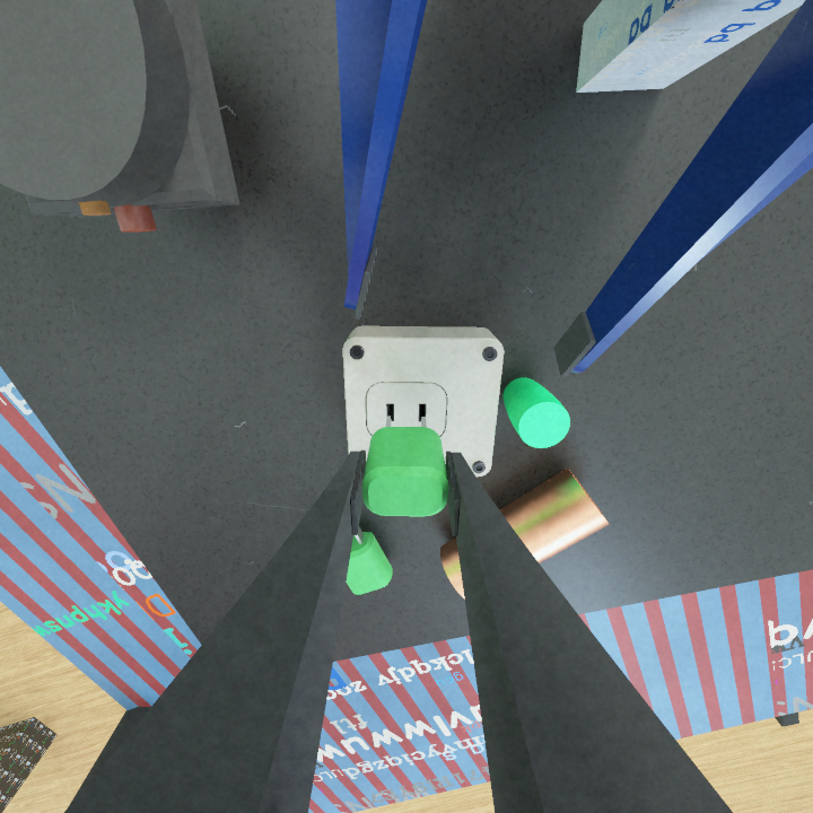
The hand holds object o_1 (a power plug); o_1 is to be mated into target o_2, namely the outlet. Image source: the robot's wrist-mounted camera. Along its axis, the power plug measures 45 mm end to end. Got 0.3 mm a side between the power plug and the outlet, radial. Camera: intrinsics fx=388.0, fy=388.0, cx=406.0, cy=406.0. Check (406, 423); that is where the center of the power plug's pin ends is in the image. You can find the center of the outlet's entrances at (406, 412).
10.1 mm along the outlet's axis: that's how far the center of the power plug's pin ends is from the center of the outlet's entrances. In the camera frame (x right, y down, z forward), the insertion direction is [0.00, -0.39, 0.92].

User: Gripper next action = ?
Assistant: It's lined up and straight, so slide it straight in.
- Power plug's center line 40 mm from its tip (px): (405, 486)
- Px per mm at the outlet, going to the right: 2.5
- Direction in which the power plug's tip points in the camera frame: [0.00, -0.39, 0.92]
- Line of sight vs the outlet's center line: 23.8 deg
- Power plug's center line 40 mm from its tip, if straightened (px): (405, 486)
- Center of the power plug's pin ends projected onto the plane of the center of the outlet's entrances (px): (406, 412)
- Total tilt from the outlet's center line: 0.0 deg
